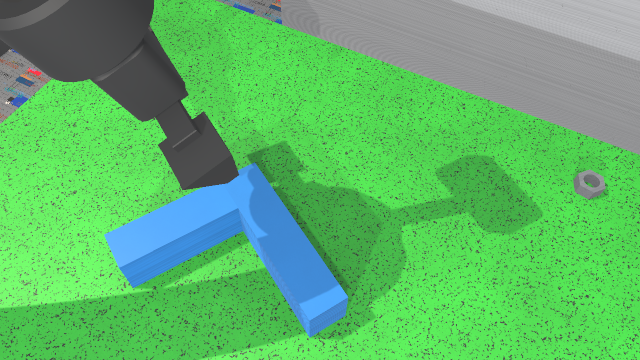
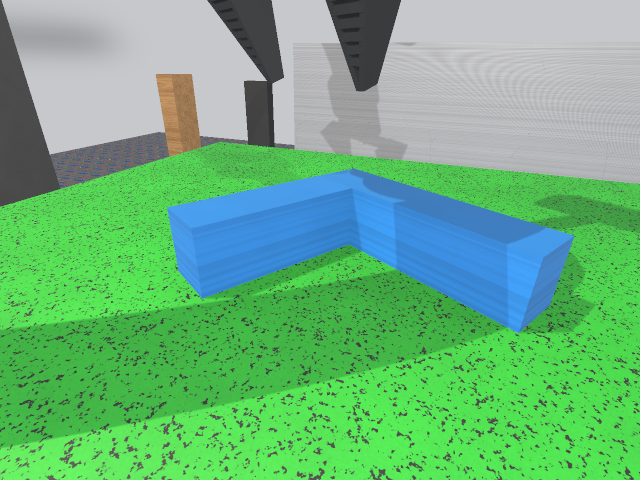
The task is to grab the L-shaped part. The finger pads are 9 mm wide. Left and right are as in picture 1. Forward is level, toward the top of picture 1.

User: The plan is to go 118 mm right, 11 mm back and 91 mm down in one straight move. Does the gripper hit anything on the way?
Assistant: Yes
